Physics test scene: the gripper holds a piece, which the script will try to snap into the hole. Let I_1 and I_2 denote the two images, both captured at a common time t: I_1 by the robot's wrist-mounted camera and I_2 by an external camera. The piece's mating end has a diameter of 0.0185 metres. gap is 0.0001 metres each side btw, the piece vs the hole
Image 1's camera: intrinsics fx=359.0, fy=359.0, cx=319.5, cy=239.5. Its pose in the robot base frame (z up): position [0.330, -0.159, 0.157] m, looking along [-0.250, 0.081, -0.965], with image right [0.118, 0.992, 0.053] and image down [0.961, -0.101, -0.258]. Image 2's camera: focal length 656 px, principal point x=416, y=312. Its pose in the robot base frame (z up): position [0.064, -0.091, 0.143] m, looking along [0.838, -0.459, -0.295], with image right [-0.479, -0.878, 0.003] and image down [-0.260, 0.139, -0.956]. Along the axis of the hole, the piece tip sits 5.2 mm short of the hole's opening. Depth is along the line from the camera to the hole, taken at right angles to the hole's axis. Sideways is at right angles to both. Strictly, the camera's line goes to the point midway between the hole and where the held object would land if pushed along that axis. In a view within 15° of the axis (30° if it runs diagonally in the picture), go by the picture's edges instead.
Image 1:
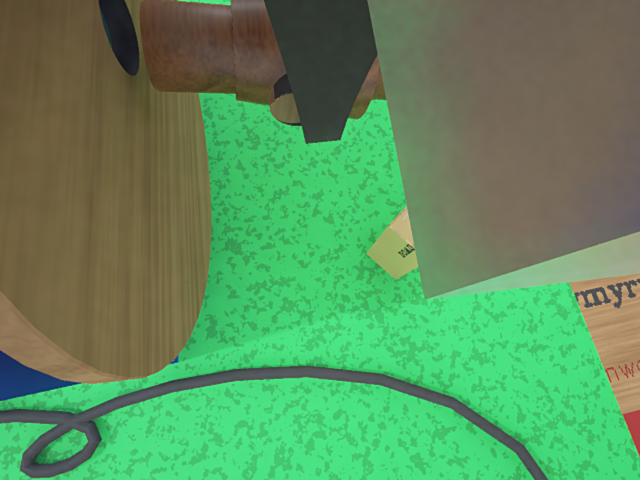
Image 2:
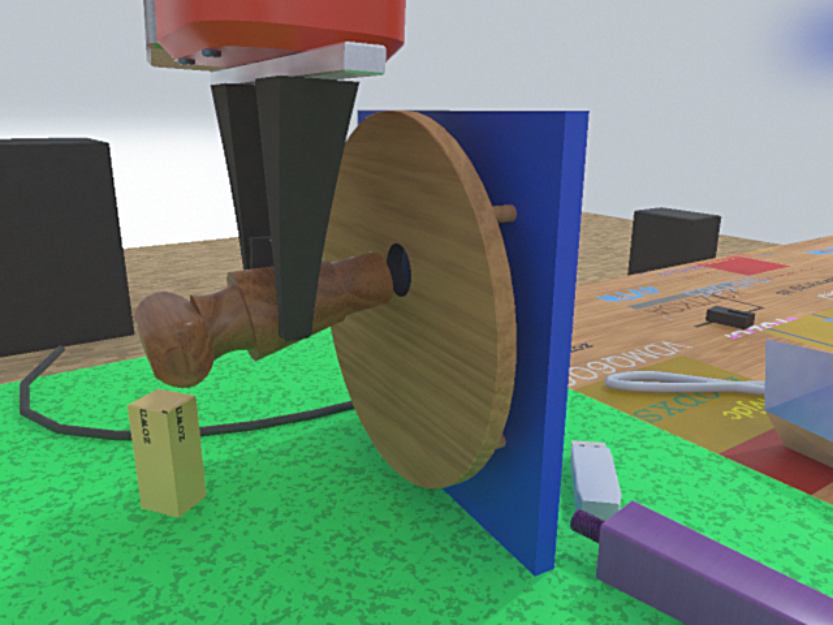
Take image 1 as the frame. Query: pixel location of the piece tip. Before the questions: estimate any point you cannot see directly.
x=150, y=47

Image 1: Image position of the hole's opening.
x=121, y=28

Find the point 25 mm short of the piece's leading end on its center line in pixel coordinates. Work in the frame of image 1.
x=262, y=53

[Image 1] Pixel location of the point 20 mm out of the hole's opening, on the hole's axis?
x=214, y=24

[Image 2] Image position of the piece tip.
x=381, y=276

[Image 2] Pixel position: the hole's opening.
x=398, y=270

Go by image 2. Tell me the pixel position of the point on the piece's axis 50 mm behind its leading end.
x=239, y=317

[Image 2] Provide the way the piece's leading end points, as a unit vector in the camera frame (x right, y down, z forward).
[0.87, -0.28, 0.41]

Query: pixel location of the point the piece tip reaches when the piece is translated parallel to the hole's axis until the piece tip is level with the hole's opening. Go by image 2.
x=394, y=275

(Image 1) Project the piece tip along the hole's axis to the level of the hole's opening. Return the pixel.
x=126, y=48

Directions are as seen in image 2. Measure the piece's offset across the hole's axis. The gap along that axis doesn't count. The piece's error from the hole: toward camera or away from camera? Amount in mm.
Away from camera, 3.5 mm.

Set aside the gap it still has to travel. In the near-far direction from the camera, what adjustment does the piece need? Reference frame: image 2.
Move it nearer the camera.

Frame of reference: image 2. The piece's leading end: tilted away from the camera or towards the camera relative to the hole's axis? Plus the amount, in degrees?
Towards, 2 degrees

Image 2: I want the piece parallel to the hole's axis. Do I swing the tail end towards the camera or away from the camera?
Towards

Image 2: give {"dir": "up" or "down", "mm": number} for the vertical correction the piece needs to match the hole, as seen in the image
{"dir": "up", "mm": 1.6}

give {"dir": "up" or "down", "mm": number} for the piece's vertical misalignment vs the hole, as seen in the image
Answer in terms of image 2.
{"dir": "down", "mm": 1.6}

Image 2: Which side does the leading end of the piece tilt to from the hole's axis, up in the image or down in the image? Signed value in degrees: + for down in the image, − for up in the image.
-8

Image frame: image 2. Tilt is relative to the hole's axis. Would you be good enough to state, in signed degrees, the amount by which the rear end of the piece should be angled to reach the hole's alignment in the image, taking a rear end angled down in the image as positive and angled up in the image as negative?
-8°

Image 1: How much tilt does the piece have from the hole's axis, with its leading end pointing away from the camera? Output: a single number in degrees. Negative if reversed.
-6
